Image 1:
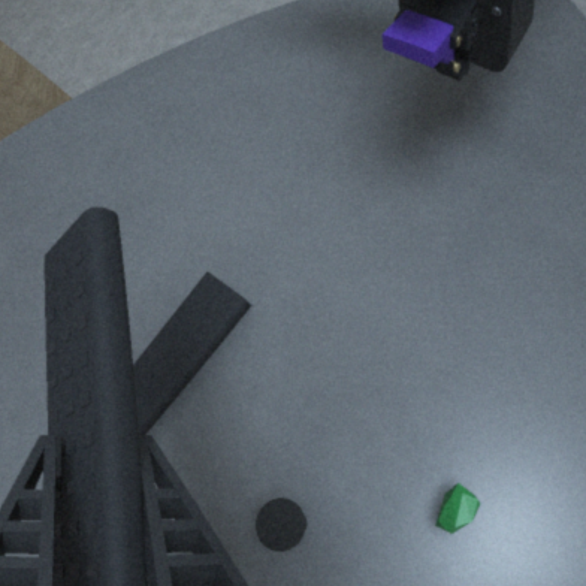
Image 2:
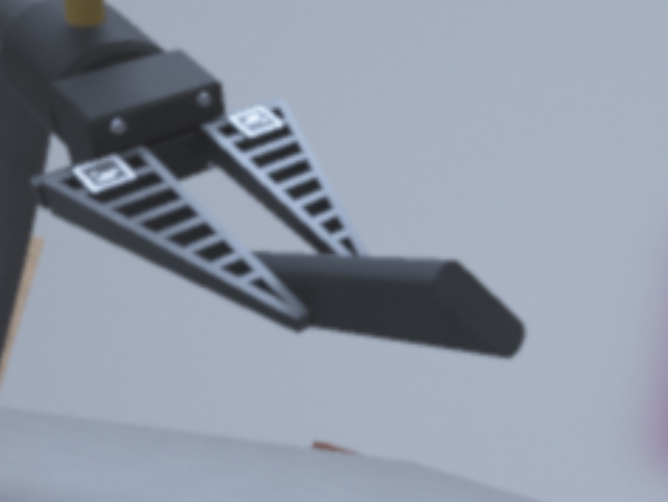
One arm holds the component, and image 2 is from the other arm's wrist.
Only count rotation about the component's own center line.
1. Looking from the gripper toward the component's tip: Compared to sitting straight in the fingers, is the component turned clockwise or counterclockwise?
Clockwise

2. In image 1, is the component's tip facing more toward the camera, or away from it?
Away
